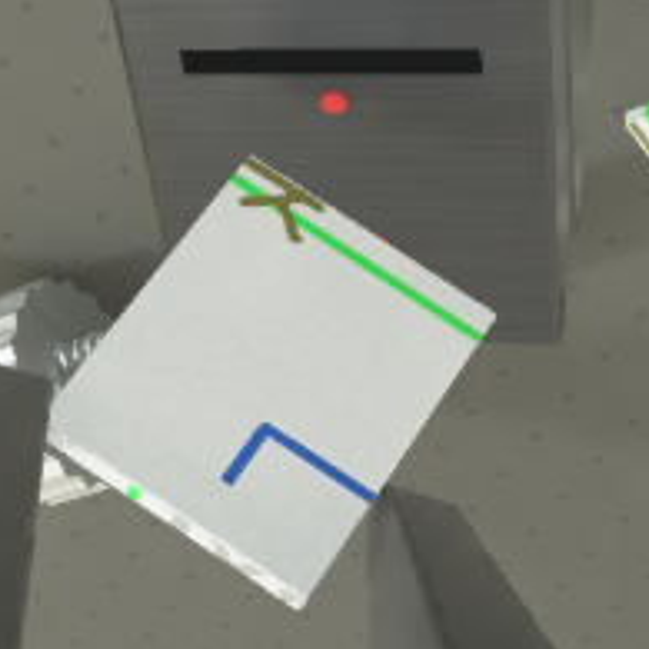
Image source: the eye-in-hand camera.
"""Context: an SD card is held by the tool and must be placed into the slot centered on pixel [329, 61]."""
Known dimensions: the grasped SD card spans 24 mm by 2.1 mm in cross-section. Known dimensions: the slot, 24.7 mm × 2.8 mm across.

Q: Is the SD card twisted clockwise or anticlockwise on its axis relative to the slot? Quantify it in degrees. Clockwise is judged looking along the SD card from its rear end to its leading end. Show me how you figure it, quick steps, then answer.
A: Across its leading end, its midline runs from (248, 160) to (493, 320)
Matched to the slot, that would run from (244, 201) to (503, 280)
So it's rolled about 24° clockwise
Final answer: 24° clockwise

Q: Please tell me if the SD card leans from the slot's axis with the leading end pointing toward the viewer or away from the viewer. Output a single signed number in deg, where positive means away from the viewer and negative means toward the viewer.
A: -3

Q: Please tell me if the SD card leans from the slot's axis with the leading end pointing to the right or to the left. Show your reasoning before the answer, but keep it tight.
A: Leading end at (370, 240)
30 mm back along its center line: (181, 496)
If it were straight, that would be at (324, 531)
The difference has a component of 147.0 px to the left
At about 13.46 px/mm, that's 147.0 / 13.46 = 10.9 mm
Its rear end leans asin(10.9 / 30) = 21° that way, so its leading end points to the right
Final answer: Right

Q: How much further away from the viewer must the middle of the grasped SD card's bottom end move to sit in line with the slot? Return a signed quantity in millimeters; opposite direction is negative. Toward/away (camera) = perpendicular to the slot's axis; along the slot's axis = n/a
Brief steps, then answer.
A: Leading end at (370, 240), slot at (329, 61)
Gap along the axis ≈ 9.8 mm
Pushed straight in, it lands at (383, 156)
Its miss has a component of 85.3 px away from the viewer
Scale that way ≈ 8.92 px/mm
Offset = 85.3 / 8.92 = 9.6 mm
Final answer: -9.6

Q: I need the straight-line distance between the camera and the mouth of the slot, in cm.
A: 18.8 cm

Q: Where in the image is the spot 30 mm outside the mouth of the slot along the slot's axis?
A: (279, 334)

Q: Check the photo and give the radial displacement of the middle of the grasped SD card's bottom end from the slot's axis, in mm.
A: 11.1
